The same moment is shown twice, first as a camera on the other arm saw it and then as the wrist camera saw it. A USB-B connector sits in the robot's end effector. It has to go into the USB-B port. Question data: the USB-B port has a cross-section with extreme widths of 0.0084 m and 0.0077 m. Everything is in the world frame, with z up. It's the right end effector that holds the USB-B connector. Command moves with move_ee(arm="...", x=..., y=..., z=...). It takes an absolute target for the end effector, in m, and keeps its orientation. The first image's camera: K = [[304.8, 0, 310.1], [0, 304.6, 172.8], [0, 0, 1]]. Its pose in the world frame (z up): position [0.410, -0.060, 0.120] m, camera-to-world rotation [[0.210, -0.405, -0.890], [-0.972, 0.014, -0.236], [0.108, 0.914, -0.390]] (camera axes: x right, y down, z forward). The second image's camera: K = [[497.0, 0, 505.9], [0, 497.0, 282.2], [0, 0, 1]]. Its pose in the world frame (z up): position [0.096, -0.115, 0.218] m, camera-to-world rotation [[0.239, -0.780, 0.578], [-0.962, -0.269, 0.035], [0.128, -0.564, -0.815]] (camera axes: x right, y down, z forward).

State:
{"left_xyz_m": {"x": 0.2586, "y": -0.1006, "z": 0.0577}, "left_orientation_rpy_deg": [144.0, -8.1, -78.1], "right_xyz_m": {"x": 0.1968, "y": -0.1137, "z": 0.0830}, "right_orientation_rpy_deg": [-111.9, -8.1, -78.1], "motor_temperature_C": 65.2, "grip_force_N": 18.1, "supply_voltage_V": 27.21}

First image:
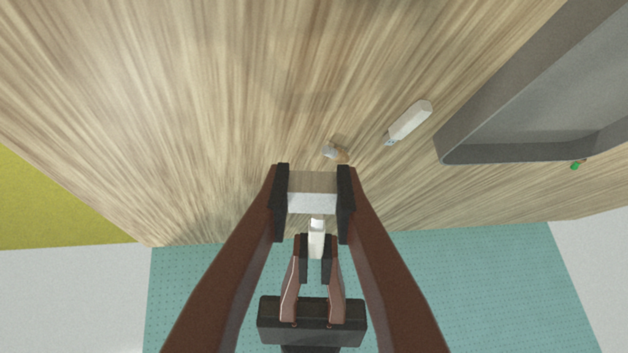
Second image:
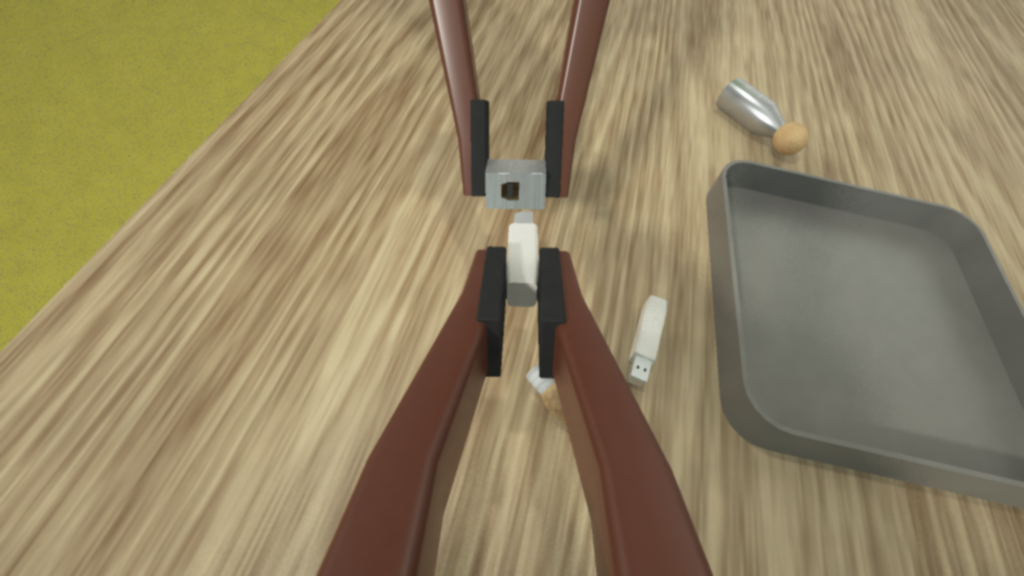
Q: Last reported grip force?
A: 18.1 N
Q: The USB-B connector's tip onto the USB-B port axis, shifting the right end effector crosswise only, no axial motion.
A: move_ee(arm="right", x=0.1973, y=-0.1069, z=0.0868)
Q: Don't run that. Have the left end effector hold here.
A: move_ee(arm="left", x=0.2586, y=-0.1006, z=0.0577)
